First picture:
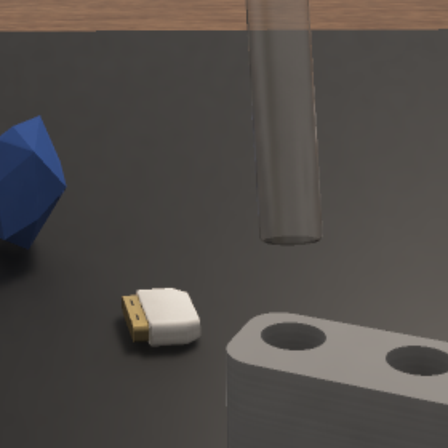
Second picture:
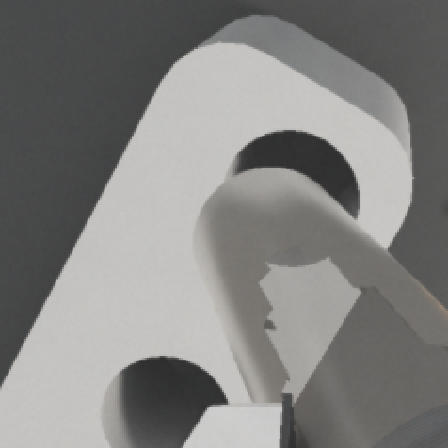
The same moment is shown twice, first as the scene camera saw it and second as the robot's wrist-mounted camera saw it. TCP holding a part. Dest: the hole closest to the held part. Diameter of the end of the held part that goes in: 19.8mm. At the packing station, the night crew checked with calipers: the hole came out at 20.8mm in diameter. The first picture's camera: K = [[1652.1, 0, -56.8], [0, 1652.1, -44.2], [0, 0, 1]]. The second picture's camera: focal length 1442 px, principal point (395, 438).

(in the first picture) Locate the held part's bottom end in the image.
(291, 240)
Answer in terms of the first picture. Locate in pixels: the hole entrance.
(293, 336)
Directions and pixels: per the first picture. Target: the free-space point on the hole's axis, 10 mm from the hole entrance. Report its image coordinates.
(293, 307)
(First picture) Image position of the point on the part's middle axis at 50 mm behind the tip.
(281, 83)
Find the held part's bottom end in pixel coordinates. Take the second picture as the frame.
(269, 243)
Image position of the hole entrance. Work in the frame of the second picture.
(290, 199)
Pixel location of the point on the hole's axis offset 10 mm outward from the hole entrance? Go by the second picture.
(286, 212)
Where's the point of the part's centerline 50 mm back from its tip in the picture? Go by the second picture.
(339, 347)
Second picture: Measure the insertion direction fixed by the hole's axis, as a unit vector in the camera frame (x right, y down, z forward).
[0.00, -0.35, 0.94]
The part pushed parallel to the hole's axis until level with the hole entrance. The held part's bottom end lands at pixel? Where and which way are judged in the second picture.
(287, 194)
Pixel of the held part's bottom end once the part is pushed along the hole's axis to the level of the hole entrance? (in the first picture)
(291, 337)
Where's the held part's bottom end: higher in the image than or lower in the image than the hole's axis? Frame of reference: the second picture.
higher
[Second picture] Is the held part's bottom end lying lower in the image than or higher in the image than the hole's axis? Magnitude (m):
higher, 0.001 m
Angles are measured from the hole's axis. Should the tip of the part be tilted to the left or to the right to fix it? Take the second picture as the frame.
The tip should be tilted to the right.
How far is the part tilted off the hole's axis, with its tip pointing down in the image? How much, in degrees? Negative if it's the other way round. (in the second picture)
1
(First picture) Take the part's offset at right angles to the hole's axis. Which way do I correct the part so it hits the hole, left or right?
right
